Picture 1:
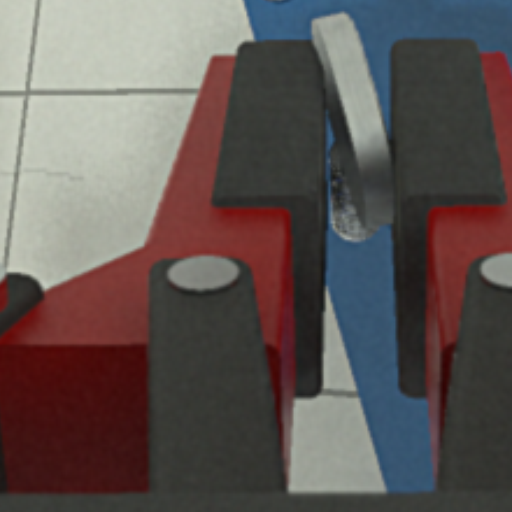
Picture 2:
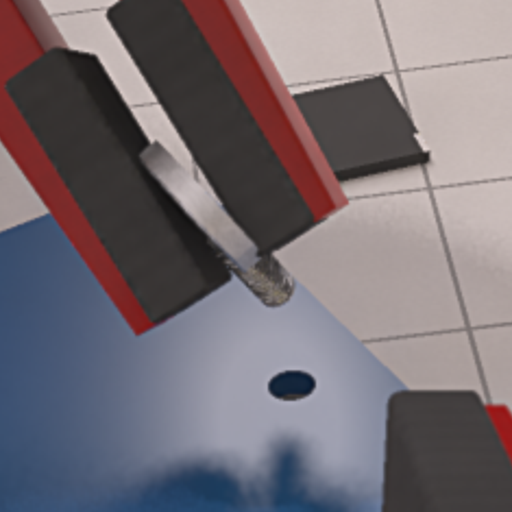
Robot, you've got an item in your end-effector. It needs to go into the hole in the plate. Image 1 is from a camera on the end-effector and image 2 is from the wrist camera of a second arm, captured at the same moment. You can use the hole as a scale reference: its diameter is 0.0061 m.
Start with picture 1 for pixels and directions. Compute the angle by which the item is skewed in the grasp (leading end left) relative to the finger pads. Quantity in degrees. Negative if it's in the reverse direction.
0
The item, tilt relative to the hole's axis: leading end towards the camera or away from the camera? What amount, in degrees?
19° away
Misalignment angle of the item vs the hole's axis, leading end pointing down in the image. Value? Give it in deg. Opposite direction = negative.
24
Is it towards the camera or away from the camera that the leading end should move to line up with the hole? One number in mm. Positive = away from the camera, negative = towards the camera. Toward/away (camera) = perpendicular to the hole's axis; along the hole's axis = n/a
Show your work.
Picture 1: leading end at [356, 219], hole at [409, 208]
Picture 2: leading end at [278, 290], hole at [291, 385]
Let g be the gap along the axis, d the offset away from picture 1's camera, and s the offset downward in picture 1
s ≈ 2.8 mm
In picture 1 it looks 4.4 mm out along the axis: 0.45 g + 0.89 d - 0.02 s = 4.4
In picture 2 it looks 11.6 mm out along the axis: 0.77 g - 0.16 d + 0.62 s = 11.6
Solving: g = 12.5 mm, d = -1.3 mm
Final answer: 1.3
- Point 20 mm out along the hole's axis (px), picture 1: [319, 174]
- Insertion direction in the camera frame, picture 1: [0.46, 0.18, 0.87]
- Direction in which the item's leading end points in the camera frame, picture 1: [0.01, 0.44, 0.90]
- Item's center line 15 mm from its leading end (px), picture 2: [222, 229]
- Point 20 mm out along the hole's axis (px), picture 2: [280, 255]
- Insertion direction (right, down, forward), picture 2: [0.12, 0.71, 0.69]
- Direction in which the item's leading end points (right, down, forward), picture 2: [0.50, 0.36, 0.79]
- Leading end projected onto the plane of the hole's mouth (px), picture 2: [285, 370]
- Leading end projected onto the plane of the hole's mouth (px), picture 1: [410, 238]
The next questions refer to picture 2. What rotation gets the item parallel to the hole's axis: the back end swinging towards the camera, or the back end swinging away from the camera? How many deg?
20° away
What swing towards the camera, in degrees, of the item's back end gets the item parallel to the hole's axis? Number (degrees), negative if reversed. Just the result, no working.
-20
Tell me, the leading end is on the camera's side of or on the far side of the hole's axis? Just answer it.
Far side
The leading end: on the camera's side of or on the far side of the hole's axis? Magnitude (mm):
3.1 mm to the far side
